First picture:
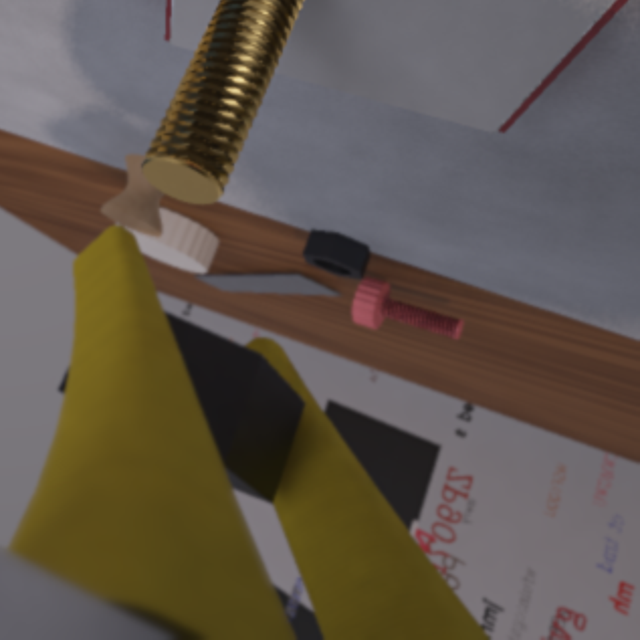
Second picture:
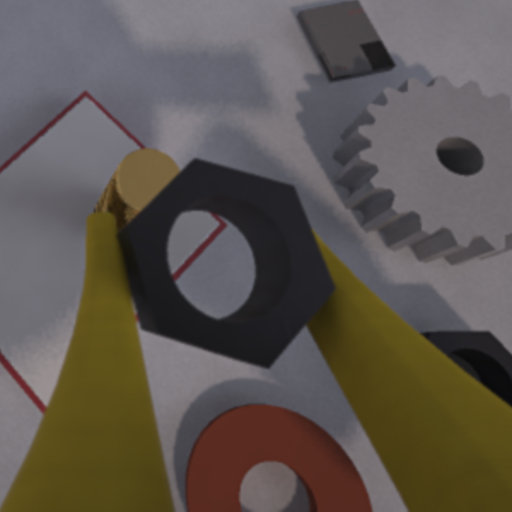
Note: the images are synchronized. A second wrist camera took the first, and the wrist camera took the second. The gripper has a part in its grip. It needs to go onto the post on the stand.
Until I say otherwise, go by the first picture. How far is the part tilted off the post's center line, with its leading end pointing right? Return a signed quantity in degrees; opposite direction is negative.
0.0
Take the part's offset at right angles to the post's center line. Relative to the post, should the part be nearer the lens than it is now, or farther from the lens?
Farther
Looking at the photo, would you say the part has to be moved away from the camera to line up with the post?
Yes
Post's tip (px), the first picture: x=179, y=182
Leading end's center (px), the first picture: x=195, y=349
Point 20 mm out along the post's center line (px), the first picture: x=121, y=311
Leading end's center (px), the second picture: x=202, y=263
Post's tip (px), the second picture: x=149, y=179
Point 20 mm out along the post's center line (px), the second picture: x=177, y=148
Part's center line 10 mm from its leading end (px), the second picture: x=228, y=256
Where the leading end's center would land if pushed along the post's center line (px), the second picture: x=162, y=273
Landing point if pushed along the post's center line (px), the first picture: x=267, y=167
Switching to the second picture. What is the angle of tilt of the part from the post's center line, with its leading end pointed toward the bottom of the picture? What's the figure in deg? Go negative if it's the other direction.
0.0
